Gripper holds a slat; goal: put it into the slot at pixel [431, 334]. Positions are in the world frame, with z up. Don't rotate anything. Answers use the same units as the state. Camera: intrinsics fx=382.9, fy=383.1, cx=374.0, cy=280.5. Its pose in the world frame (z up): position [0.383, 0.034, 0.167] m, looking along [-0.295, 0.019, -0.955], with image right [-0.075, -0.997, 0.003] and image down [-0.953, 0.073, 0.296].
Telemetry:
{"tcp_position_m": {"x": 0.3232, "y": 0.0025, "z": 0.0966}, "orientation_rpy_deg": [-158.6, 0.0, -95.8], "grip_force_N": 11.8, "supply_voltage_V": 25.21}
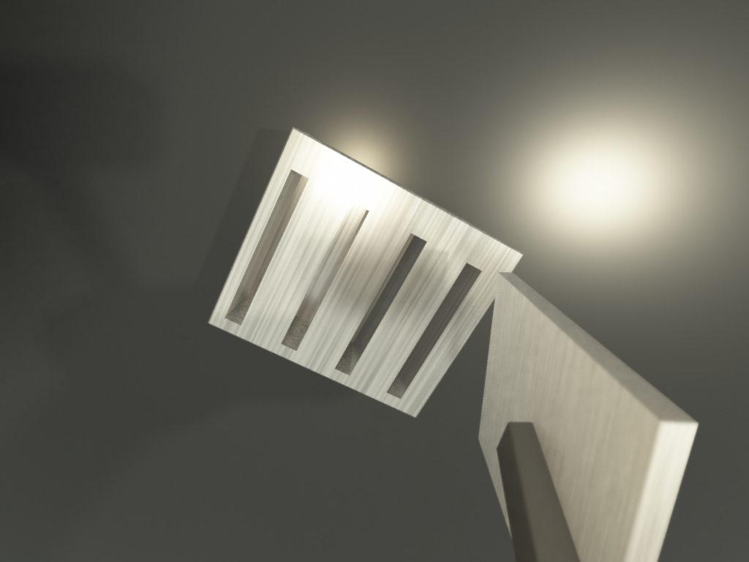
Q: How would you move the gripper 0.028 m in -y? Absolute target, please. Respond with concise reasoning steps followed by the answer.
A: Now at {"x": 0.3232, "y": 0.0025, "z": 0.0966}
Move by {"x": 0.0000, "y": -0.0280, "z": 0.0000}
x: 0.3232 + 0.0000 = 0.3232
y: 0.0025 - 0.0280 = -0.0255
z: 0.0966 + 0.0000 = 0.0966
Answer: {"x": 0.3232, "y": -0.0255, "z": 0.0966}

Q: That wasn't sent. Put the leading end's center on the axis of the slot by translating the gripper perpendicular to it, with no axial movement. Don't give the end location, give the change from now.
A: {"x": -0.0011, "y": 0.0163, "z": 0.0000}

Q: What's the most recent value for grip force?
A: 11.8 N
